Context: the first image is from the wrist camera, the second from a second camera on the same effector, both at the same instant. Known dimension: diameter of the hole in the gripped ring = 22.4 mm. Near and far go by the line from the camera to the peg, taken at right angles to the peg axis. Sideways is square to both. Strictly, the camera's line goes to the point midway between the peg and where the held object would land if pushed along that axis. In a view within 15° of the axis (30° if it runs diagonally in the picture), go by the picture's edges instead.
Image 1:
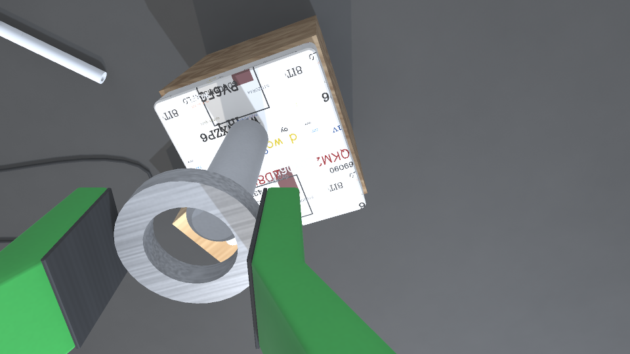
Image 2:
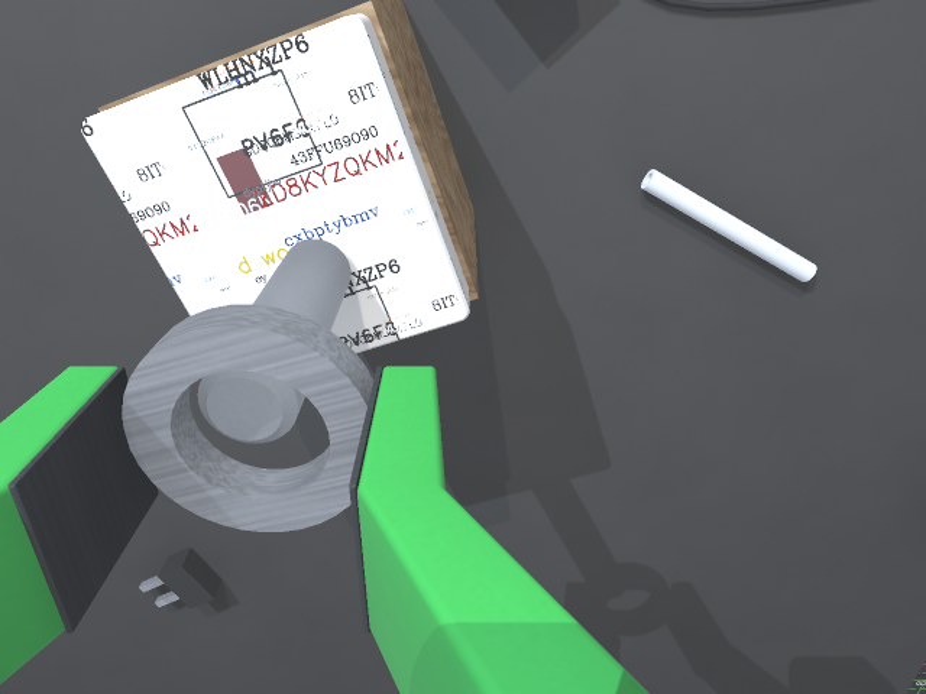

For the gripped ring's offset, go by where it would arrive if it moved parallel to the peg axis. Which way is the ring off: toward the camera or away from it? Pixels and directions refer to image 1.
Away from the camera, 2.9 mm.
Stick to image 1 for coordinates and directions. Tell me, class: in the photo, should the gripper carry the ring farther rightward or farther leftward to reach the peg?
It should carry it farther rightward.
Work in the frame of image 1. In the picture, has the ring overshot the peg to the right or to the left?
It has overshot to the left.
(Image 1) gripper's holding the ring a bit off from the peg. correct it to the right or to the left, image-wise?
to the right
